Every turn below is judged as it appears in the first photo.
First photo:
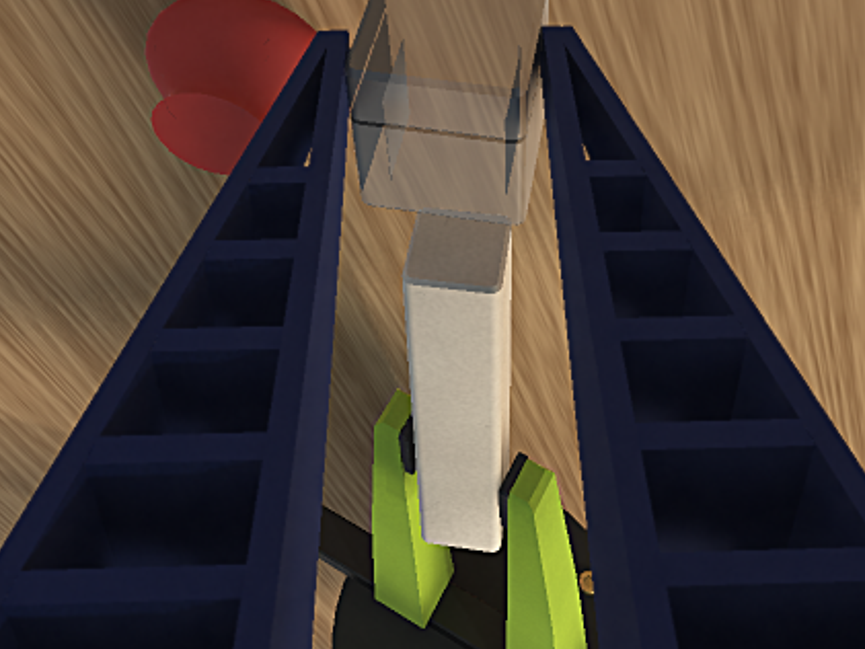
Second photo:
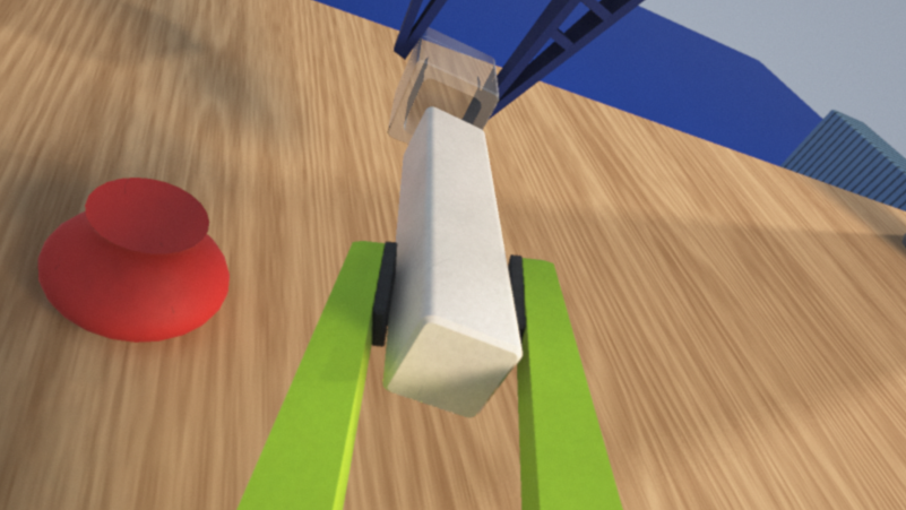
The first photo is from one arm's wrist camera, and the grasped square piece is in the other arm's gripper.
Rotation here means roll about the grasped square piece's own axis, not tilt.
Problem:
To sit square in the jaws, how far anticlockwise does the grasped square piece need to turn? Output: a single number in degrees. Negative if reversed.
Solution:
-20.6
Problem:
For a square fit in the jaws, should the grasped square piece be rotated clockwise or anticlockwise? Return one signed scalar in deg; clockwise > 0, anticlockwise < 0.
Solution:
20.6
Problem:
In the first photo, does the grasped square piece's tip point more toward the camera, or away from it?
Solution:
Toward
